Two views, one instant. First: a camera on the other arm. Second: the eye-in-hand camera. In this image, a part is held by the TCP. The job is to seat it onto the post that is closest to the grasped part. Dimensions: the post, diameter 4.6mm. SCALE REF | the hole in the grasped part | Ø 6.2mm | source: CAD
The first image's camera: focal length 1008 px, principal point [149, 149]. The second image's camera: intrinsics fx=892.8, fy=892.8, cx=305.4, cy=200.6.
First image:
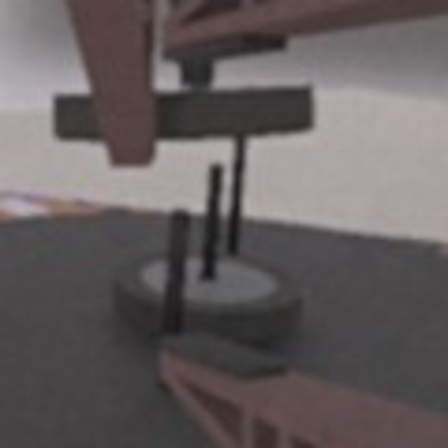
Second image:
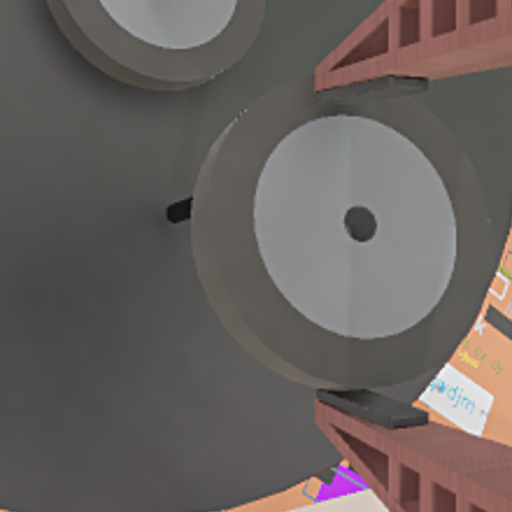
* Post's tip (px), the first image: [180, 208]
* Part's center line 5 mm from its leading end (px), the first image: [182, 110]
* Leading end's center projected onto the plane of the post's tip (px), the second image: [280, 247]
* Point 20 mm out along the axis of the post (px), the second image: [322, 161]
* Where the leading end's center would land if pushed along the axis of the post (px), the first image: [177, 223]
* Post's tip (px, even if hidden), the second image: [265, 181]
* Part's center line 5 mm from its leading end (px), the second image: [348, 229]
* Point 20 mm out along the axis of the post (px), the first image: [187, 119]

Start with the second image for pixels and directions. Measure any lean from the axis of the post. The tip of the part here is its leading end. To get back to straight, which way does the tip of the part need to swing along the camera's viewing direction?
Toward the camera
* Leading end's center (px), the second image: [335, 235]
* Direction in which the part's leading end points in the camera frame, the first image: [0.04, 1.00, 0.06]
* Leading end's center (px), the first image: [183, 134]
